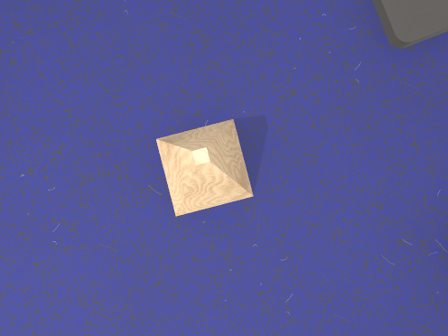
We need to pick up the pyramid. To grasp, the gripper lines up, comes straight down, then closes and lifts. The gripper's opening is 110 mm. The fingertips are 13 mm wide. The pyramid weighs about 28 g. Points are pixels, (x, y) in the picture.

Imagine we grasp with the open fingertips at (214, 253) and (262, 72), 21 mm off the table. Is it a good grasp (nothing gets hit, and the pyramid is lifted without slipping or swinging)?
No.
